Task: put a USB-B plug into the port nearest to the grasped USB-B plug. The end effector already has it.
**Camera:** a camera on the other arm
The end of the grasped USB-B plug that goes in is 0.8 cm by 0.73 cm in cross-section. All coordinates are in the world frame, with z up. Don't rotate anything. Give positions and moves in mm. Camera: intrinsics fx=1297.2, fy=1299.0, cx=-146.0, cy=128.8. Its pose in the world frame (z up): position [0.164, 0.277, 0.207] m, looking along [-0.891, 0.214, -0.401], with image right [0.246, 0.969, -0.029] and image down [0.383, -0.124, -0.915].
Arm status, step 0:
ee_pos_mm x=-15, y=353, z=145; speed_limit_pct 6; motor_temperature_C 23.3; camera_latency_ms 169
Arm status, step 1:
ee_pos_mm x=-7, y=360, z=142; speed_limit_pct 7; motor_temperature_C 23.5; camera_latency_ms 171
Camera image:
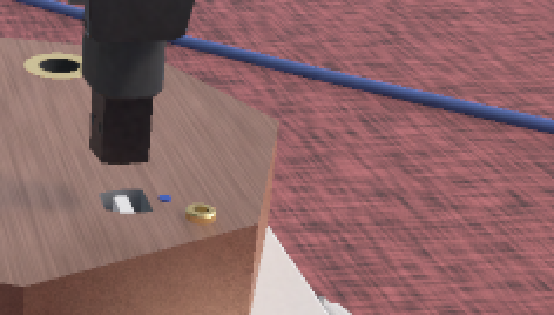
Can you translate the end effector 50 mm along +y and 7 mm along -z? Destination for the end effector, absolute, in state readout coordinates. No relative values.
x=-7, y=410, z=135

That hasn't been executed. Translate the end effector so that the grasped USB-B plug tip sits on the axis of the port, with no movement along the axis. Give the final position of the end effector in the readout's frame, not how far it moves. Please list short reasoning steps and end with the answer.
Now at x=-7, y=360, z=142
Move by x=-1, y=2, z=0
x: -7 - 1 = -8
y: 360 + 2 = 362
z: 142 + 0 = 142
So: x=-8, y=362, z=142

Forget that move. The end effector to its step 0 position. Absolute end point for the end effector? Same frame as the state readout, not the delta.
x=-15, y=353, z=145

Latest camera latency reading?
171 ms
